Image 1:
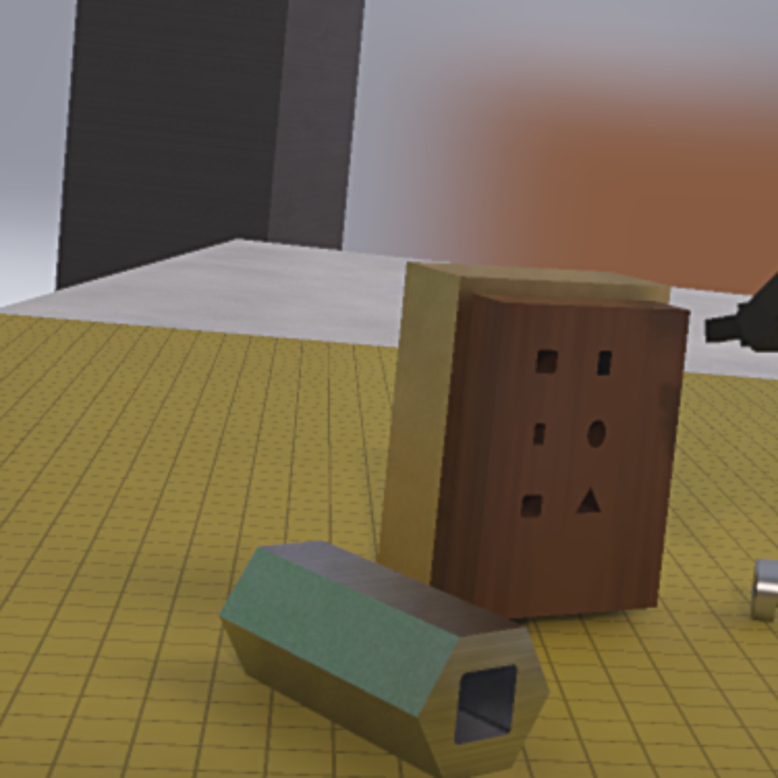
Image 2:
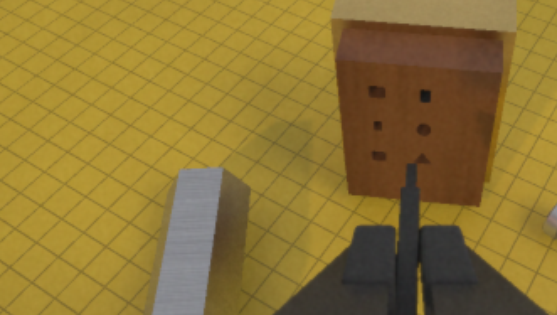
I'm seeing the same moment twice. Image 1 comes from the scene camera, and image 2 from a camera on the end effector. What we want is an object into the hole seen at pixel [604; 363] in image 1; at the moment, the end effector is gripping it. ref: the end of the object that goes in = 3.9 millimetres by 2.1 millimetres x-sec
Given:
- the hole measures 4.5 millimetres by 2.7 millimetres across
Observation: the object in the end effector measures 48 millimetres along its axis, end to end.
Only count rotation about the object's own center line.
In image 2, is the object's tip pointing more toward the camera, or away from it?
away

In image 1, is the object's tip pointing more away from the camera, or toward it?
away
